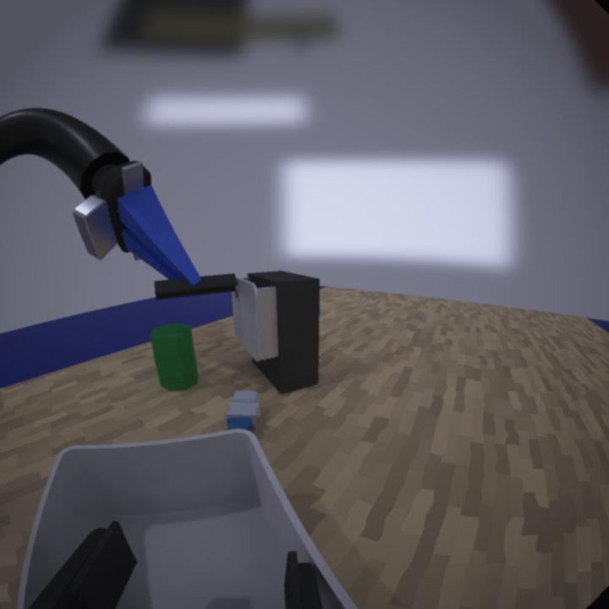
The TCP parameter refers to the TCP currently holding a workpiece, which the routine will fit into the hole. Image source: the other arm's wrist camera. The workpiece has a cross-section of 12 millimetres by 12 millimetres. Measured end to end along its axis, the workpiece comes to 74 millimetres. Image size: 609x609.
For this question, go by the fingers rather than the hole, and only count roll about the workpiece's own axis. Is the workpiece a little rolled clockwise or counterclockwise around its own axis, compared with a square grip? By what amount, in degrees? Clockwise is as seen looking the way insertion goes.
Unclear from this view: somewhere between 18° clockwise and 18° counterclockwise. I'd look again from closer, or from another side.
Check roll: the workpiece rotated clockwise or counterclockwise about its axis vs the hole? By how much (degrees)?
Unclear from this view: somewhere between 30° counterclockwise and 66° counterclockwise. A closer look or another angle would help.
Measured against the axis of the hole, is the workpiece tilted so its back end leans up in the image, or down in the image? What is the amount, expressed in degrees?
0°
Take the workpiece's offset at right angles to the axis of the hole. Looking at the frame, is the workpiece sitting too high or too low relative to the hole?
Too high
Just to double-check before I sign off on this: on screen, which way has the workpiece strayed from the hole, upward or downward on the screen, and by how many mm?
Upward, 11.2 mm
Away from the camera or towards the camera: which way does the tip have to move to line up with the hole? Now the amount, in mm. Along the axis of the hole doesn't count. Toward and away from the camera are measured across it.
Unclear from this view: probably between 1.0 mm away and 18.0 mm away. A closer look or another angle would help.
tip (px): (235, 282)
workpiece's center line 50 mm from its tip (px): (181, 287)
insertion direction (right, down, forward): [0.89, -0.11, 0.44]
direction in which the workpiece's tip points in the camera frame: [0.88, -0.11, 0.45]
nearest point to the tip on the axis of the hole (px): (234, 294)
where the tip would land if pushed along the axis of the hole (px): (236, 282)
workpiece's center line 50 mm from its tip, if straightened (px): (181, 287)
